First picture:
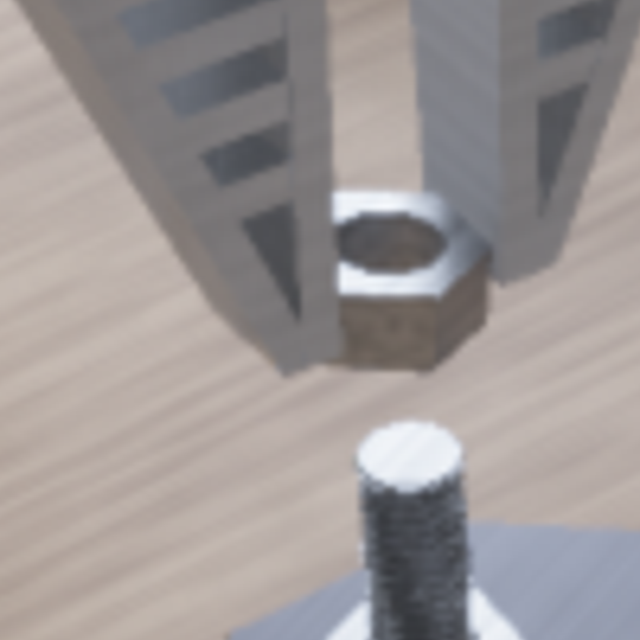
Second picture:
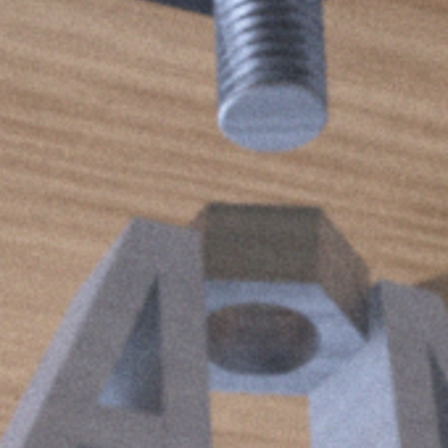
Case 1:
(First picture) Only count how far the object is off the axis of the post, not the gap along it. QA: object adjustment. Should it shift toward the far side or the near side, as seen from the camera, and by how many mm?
Near side, 1.6 mm
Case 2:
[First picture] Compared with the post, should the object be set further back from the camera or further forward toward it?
Further forward
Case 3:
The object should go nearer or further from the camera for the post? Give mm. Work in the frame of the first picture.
Nearer, 1.6 mm.
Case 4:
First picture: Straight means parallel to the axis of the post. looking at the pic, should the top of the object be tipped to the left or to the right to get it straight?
left
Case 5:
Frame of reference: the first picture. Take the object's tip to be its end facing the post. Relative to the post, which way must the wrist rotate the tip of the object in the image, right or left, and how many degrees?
Right, 6 degrees
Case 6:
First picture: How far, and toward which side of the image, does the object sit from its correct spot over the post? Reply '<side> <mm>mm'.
left 0.9mm
